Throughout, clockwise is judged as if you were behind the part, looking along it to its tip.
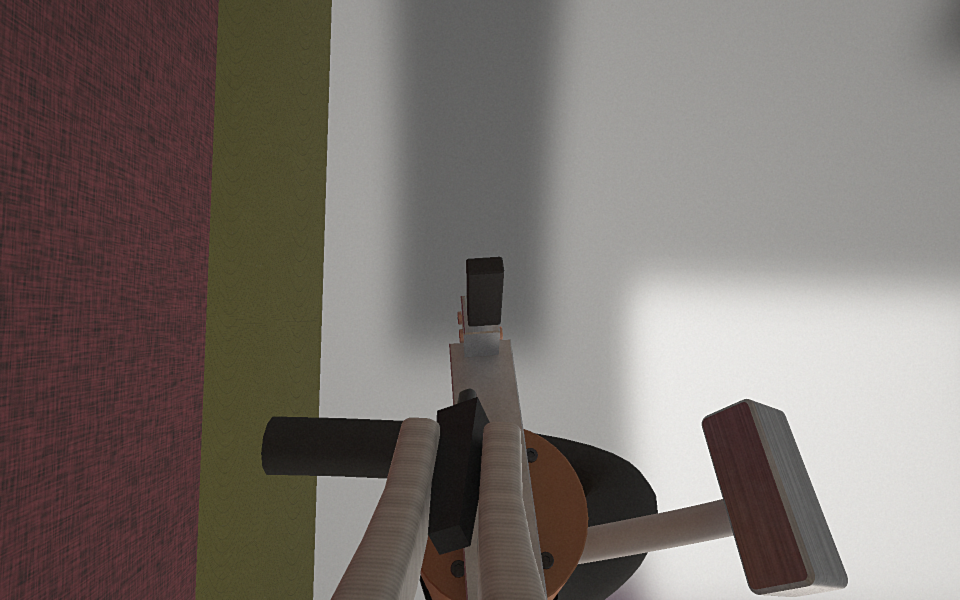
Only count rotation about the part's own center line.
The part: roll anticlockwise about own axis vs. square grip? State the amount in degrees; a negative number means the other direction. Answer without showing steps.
24
